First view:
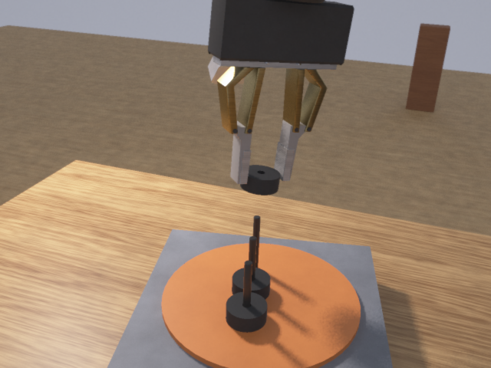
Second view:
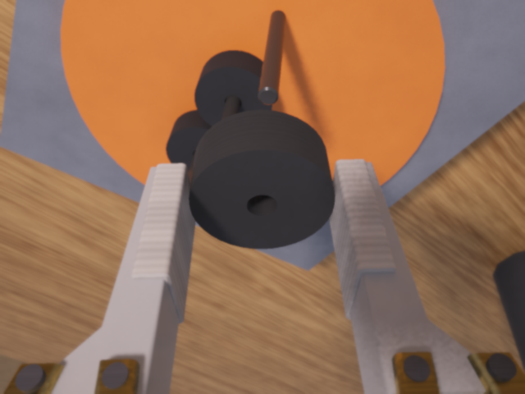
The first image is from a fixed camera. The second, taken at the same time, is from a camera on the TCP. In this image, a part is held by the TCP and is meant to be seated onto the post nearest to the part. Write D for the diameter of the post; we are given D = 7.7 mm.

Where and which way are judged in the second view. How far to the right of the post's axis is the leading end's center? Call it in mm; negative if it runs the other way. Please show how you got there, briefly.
Leading end at (261, 164), post at (268, 97)
Gap along the axis ≈ 36.3 mm
Pushed straight on, it lands at (269, 98)
Its miss has a component of 1.6 px right
Scale that way ≈ 2.71 px/mm
Offset = 1.6 / 2.71 = 0.6 mm
So: 0.6

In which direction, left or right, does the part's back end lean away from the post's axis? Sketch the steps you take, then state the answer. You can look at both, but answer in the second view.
Leading end at (261, 164)
10 mm back along its center line: (261, 187)
If it were straight, that would be at (258, 187)
The difference has a component of 3.4 px right
At about 3.4 px/mm, that's 3.4 / 3.4 = 1.0 mm
Its back end leans asin(1.0 / 10) = 6° that way, so its leading end points left
So: right
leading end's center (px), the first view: (259, 187)
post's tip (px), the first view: (257, 216)
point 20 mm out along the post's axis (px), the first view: (257, 200)
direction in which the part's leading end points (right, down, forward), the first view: [-0.12, 0.91, 0.40]
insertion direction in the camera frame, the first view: [-0.03, 0.90, 0.44]
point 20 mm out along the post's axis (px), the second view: (263, 130)
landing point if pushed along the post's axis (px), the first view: (257, 216)
